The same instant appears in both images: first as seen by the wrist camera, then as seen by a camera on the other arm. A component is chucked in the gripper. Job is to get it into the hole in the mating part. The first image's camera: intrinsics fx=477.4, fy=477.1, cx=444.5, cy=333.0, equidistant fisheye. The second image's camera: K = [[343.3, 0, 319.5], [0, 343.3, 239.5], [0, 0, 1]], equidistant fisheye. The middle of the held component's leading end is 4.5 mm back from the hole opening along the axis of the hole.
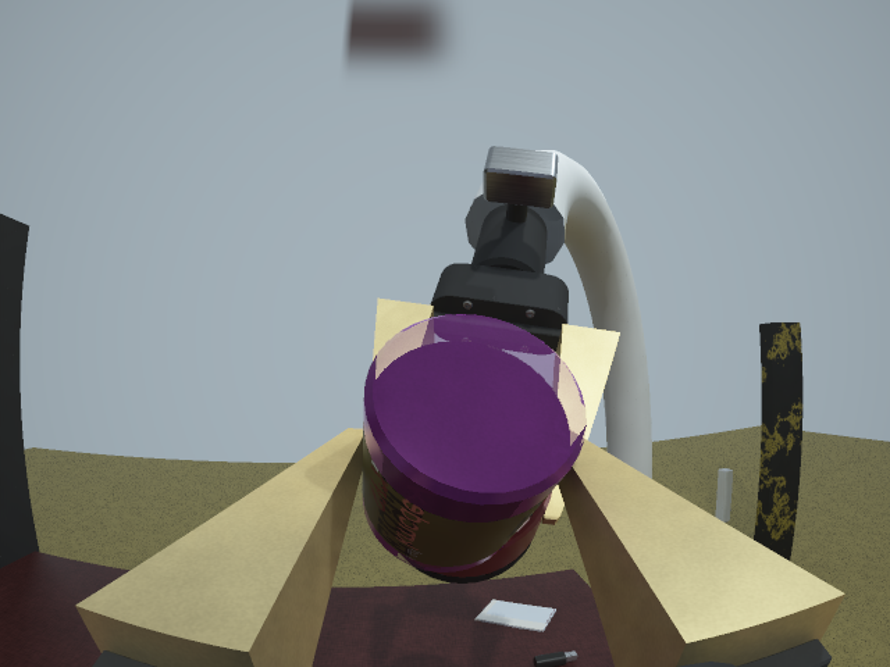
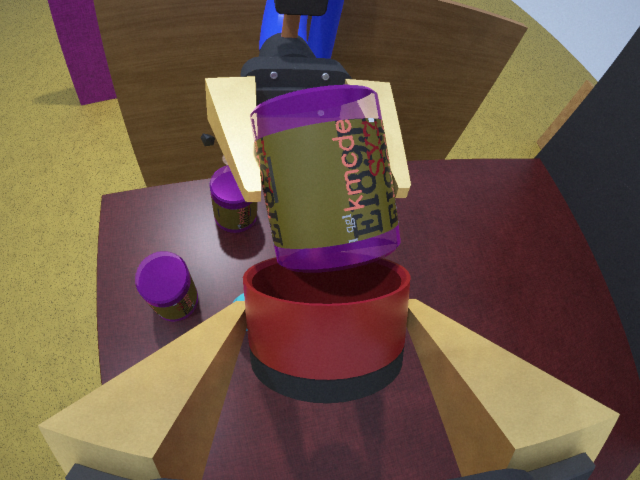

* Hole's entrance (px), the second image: (326, 272)

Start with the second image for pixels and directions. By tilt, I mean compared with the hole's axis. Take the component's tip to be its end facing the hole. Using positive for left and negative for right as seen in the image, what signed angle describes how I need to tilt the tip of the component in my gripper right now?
9°

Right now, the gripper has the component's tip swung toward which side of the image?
Right
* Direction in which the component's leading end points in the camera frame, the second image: [0.17, 0.96, 0.21]

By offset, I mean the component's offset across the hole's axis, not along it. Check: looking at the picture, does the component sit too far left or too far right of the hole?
Too far right
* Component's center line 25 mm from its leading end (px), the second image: (330, 199)
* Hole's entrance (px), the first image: (464, 471)
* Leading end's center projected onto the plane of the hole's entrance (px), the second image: (339, 262)
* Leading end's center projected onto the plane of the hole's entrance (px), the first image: (441, 503)
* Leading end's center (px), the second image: (339, 252)
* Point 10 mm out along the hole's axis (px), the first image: (465, 459)
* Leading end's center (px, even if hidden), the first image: (440, 498)
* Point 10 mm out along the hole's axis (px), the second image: (326, 249)

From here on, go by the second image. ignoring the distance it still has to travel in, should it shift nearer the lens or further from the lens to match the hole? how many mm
nearer the lens, 15.6 mm

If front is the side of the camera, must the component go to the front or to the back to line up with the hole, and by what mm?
To the front, 15.6 mm.
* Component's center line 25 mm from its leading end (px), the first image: (451, 470)

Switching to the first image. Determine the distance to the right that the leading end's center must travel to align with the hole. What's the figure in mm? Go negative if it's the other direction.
8.9

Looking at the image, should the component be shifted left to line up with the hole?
No

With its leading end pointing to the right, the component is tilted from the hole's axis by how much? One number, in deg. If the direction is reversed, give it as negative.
-9
